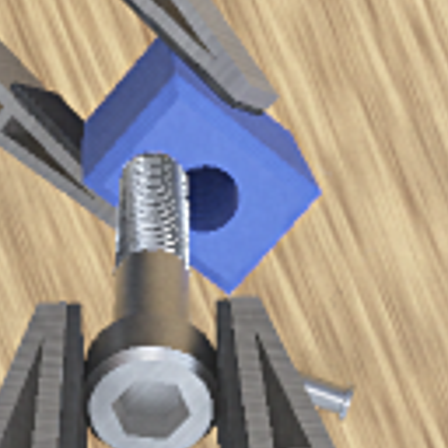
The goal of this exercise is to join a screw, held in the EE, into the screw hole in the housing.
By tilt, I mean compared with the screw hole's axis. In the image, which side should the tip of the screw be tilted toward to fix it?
Left
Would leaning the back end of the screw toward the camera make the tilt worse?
No
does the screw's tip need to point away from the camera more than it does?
yes
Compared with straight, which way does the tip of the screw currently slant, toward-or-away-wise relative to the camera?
Toward the camera
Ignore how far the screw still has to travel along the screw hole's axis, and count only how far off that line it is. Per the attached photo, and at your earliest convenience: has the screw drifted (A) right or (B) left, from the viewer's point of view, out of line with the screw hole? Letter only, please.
B
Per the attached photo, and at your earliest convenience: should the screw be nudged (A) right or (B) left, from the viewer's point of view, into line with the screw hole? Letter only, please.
A
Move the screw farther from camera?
Yes
